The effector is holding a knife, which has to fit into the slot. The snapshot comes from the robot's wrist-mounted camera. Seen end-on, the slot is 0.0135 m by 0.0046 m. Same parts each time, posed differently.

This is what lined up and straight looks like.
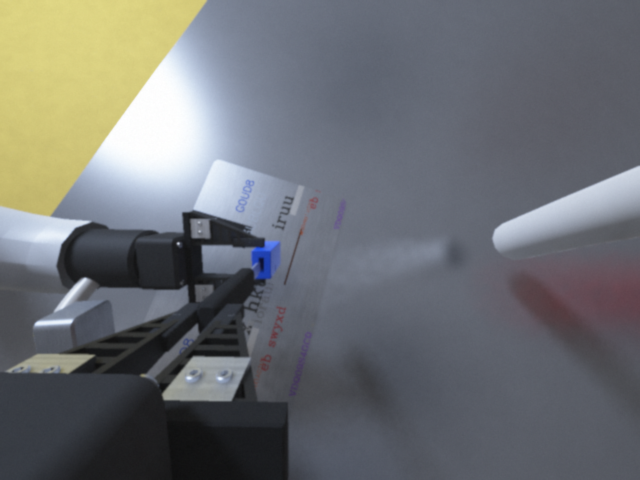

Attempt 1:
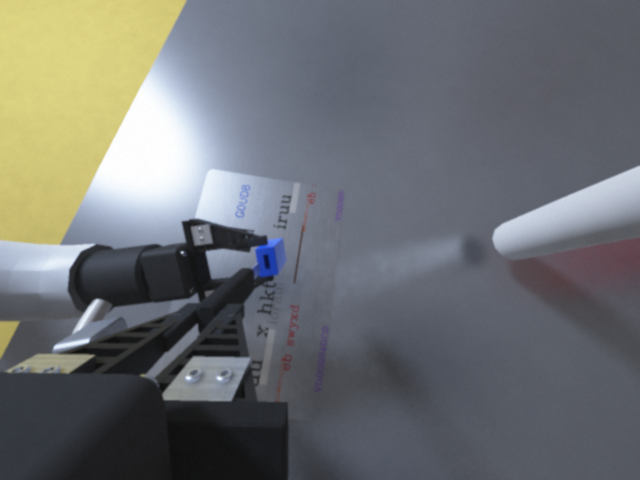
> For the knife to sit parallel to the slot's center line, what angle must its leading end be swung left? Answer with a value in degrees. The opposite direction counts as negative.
0

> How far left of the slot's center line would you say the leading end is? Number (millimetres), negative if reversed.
5
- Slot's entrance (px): (266, 262)

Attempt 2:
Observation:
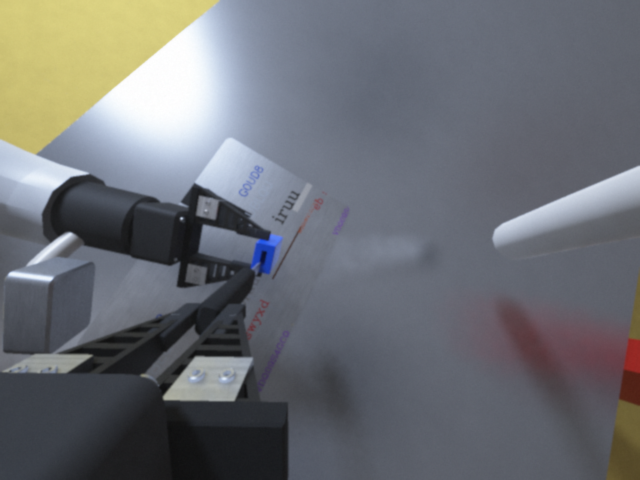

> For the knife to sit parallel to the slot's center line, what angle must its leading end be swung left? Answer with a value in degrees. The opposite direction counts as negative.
2

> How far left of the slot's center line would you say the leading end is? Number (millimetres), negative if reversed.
3
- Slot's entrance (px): (262, 258)

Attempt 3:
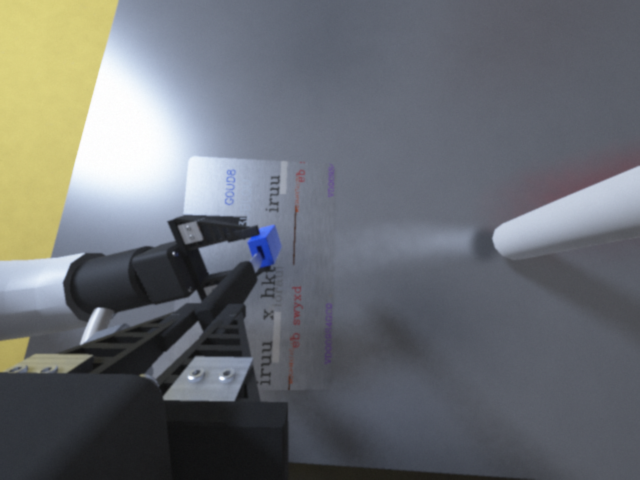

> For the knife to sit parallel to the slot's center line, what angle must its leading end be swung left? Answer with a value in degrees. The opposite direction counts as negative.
2

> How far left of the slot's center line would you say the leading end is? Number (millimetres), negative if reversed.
0
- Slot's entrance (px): (261, 253)

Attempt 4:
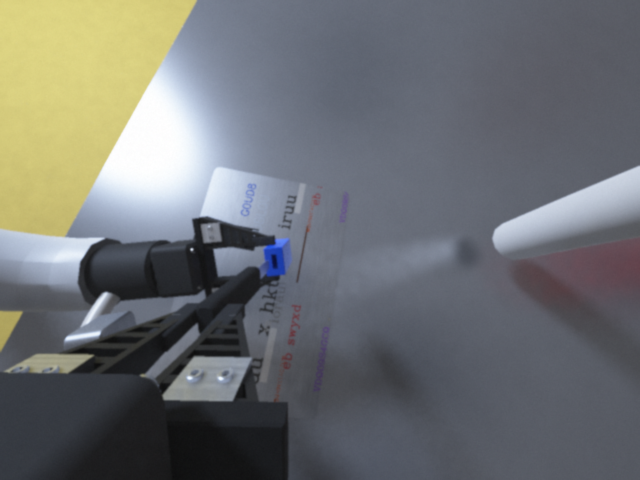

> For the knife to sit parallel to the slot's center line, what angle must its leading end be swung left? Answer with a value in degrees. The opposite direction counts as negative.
5

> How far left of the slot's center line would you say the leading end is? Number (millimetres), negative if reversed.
4
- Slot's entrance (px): (274, 261)

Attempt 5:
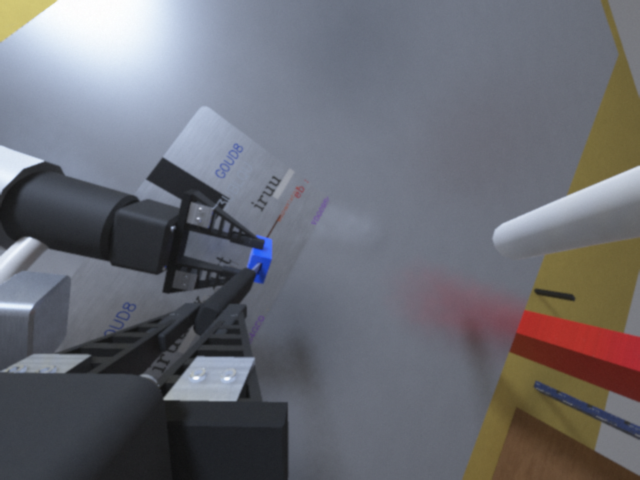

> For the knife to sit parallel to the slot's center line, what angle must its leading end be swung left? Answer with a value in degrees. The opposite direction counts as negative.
13

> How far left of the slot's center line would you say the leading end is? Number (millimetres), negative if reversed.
-1
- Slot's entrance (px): (258, 269)
